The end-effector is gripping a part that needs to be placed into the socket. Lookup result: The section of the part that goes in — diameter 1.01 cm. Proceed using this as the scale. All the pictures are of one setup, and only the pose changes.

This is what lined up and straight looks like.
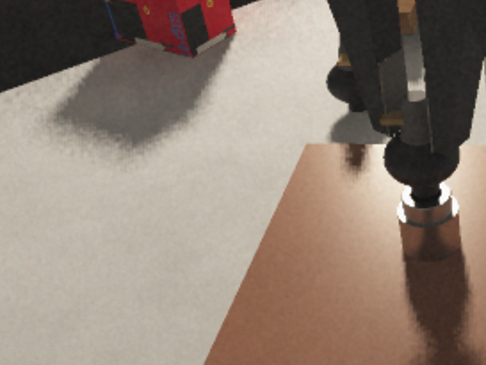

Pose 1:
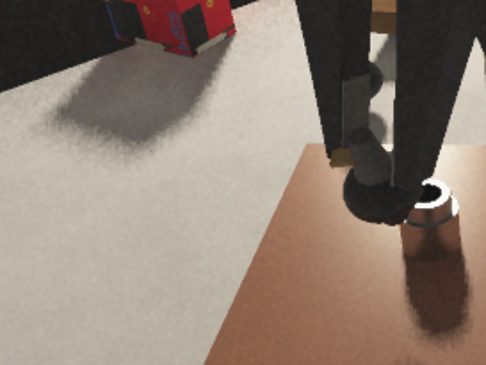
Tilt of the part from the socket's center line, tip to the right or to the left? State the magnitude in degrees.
right, 10 degrees
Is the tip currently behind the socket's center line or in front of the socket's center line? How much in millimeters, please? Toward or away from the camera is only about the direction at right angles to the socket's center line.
in front, 14.0 mm
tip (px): (395, 214)
